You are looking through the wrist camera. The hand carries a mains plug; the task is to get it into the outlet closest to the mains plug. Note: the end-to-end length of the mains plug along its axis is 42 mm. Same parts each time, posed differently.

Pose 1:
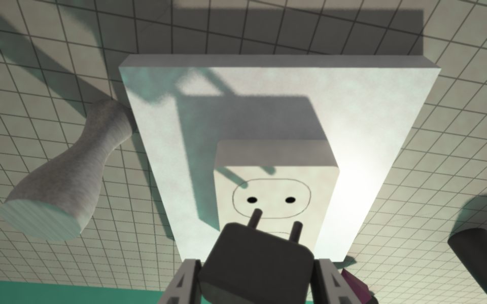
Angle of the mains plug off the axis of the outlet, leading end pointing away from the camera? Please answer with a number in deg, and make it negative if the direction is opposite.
4
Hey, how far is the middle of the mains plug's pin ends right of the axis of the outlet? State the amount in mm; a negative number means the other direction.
2
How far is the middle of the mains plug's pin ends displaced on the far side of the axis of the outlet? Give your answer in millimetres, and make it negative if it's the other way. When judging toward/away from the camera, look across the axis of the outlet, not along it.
-1
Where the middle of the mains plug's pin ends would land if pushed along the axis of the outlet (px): [276, 198]
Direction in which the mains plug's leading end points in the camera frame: [0.37, -0.59, 0.72]

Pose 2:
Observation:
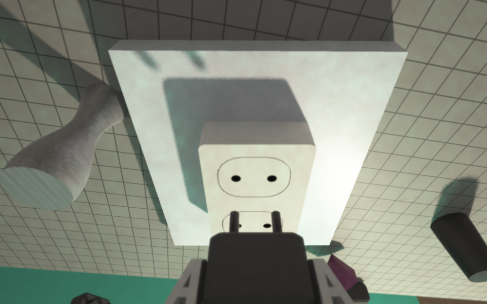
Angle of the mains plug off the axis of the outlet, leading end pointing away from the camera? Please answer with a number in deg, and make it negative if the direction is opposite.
0
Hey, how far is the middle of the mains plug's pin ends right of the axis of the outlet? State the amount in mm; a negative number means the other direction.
0
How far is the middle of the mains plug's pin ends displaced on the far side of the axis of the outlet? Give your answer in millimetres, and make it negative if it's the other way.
0
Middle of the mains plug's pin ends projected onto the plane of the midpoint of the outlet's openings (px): [254, 178]
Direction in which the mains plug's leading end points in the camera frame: [-0.01, -0.65, 0.76]

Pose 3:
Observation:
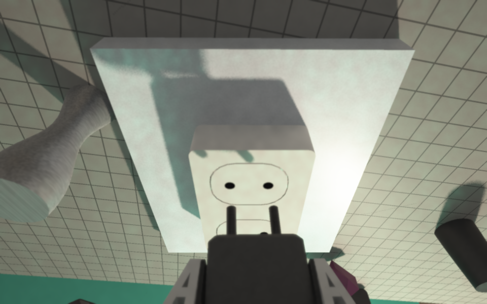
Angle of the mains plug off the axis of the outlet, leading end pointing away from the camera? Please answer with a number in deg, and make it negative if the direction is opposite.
-12
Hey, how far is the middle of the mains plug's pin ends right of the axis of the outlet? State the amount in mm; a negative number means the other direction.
1
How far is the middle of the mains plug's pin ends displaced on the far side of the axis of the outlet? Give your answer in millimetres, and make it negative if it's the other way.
-2
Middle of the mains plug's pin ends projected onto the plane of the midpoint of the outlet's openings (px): [251, 183]
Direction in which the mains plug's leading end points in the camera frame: [-0.05, -0.80, 0.60]

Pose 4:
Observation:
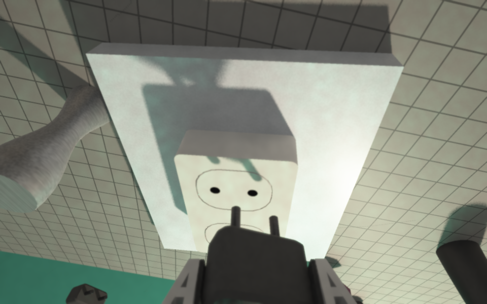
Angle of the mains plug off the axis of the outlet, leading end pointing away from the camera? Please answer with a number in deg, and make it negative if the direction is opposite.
1
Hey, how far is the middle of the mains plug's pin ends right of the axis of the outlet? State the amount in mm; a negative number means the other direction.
12
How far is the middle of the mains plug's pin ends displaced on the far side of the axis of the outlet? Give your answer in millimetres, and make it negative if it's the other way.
-1
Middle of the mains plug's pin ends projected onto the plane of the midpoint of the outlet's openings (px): [256, 192]
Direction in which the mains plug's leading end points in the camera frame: [-0.01, -0.65, 0.76]
